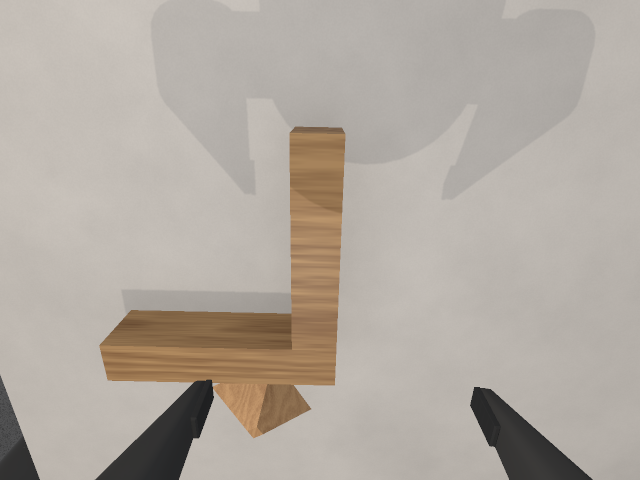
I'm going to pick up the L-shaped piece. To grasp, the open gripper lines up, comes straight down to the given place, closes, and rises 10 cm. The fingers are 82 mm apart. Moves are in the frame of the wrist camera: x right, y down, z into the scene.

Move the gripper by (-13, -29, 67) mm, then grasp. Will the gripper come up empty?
No
